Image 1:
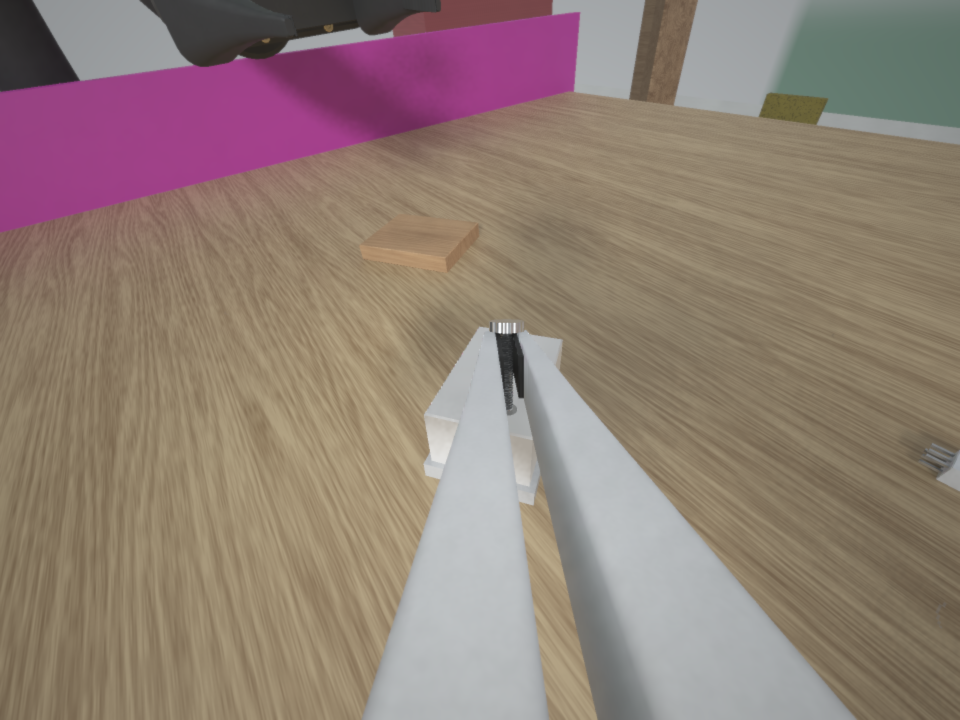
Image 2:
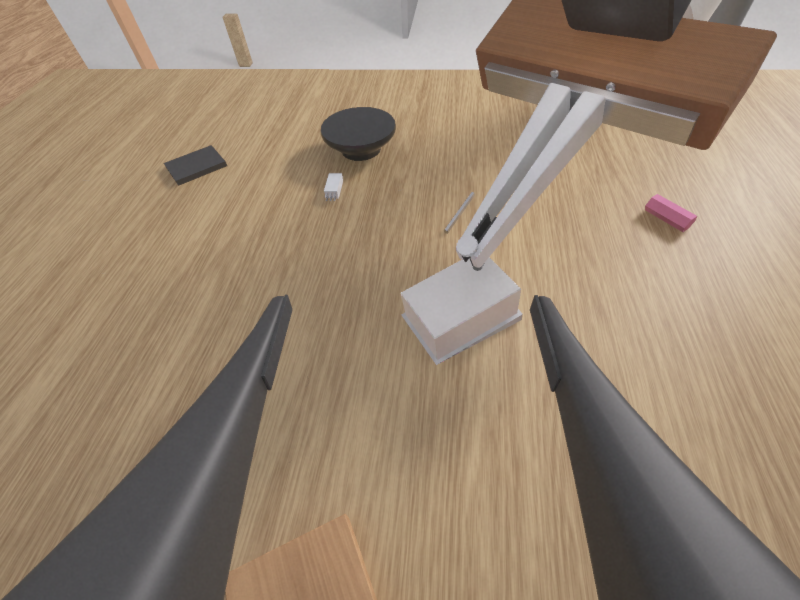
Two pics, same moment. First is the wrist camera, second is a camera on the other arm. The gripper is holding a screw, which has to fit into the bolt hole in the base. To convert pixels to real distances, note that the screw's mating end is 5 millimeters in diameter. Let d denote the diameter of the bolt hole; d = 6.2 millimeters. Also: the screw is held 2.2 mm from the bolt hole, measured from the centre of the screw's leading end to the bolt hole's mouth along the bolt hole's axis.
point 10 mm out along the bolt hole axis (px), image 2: (477, 256)
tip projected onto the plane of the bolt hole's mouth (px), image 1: (506, 413)

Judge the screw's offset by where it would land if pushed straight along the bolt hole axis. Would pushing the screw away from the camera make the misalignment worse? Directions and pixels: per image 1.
No

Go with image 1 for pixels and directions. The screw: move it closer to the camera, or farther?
Farther

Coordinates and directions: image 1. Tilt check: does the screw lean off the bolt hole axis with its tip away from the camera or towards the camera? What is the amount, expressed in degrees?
25° towards

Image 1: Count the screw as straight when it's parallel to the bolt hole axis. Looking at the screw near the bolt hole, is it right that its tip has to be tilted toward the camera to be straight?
No
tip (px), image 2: (480, 263)
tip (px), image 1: (506, 408)
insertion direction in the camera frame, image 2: [0.14, 0.55, 0.82]
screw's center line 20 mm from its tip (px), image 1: (506, 353)
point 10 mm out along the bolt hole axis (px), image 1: (508, 388)
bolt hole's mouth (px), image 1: (508, 409)
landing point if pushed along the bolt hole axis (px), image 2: (480, 265)
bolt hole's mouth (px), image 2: (477, 266)
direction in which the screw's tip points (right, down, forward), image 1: [0.01, 0.98, 0.21]
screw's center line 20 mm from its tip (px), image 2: (472, 251)

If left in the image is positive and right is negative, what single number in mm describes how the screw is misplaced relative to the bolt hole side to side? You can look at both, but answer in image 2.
-2.0 mm

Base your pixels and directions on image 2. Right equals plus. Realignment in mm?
-2.0 mm
